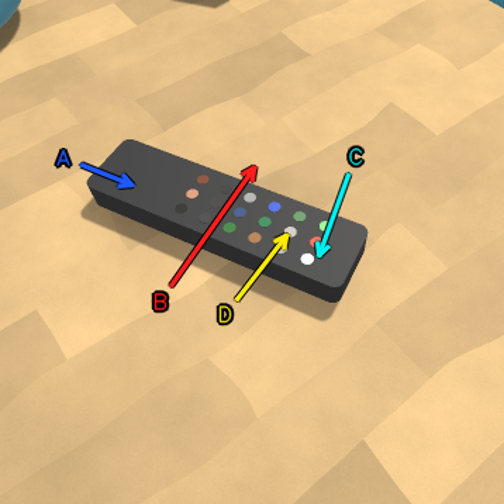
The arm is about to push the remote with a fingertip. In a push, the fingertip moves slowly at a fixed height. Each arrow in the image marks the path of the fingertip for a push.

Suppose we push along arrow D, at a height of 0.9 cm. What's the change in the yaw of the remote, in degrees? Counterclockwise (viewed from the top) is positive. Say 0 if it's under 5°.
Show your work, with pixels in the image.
The push goes from (237, 299) to (286, 235).
In the image, it goes mostly up.
The center of mass is at (223, 214).
The push's line passes right of the center of mass.
Pushing up, right of the center of mass, turns it counterclockwise.
Answer: 23
